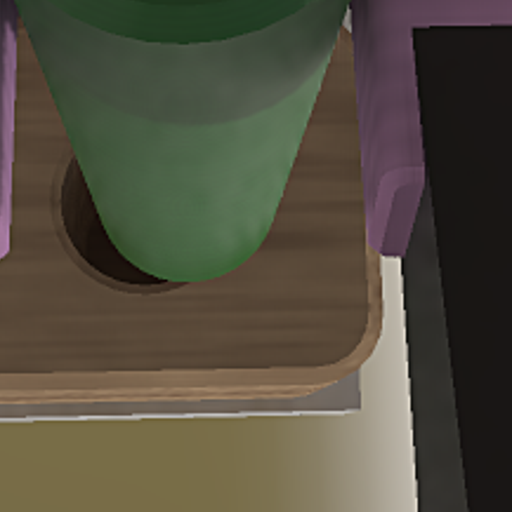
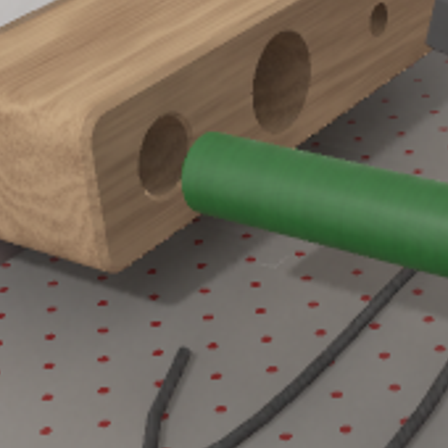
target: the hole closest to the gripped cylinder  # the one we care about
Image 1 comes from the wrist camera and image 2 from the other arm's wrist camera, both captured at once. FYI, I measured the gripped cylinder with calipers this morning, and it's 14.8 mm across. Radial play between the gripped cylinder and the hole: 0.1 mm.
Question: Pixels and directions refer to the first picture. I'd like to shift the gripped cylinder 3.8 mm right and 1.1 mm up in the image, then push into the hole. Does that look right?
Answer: No. That move goes the wrong way. Move the gripped cylinder 3.8 mm left and 1.1 mm up in the image. Then slide it straight in.
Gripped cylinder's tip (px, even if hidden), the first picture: (187, 192)
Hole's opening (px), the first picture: (145, 197)
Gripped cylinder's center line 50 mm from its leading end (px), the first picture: (185, 68)
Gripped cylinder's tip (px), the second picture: (202, 171)
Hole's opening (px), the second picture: (167, 157)
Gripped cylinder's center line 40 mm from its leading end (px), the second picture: (395, 218)
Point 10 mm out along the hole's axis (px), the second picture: (209, 167)
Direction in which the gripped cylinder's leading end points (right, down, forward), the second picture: [-0.81, -0.27, 0.52]
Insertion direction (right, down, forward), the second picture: [-0.81, -0.27, 0.52]
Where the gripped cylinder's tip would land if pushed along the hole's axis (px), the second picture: (153, 159)
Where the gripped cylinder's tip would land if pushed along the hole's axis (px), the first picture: (187, 209)
